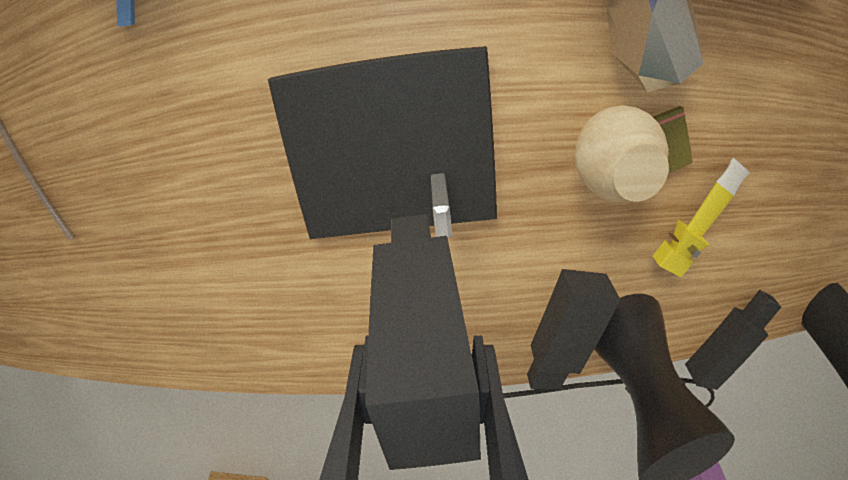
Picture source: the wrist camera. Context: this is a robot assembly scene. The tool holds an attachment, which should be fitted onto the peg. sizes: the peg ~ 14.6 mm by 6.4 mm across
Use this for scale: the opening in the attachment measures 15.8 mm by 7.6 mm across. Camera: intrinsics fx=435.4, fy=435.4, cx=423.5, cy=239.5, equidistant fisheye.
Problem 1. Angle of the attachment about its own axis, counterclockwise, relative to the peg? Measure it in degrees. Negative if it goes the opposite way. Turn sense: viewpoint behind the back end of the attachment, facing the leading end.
0
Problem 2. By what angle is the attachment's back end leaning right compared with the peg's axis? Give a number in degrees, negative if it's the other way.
3
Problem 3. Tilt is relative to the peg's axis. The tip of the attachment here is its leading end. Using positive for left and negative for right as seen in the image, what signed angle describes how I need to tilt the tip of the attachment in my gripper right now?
-3°
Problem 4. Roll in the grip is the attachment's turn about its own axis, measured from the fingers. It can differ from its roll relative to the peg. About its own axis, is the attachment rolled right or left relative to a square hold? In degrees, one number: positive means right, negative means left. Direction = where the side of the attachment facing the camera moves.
-6
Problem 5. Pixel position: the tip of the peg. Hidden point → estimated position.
[442, 224]
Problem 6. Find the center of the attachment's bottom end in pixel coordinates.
[412, 241]
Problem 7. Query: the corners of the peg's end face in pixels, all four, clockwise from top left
[436, 211], [446, 210], [449, 237], [439, 238]
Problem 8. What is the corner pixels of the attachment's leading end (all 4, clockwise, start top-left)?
[390, 218], [427, 213], [433, 262], [399, 267]
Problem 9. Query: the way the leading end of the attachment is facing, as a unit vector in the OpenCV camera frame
[-0.06, -0.53, 0.85]
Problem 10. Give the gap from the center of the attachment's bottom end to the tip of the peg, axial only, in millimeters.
10.4 mm
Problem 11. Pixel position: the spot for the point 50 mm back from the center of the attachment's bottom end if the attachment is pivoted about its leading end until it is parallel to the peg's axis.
[411, 340]
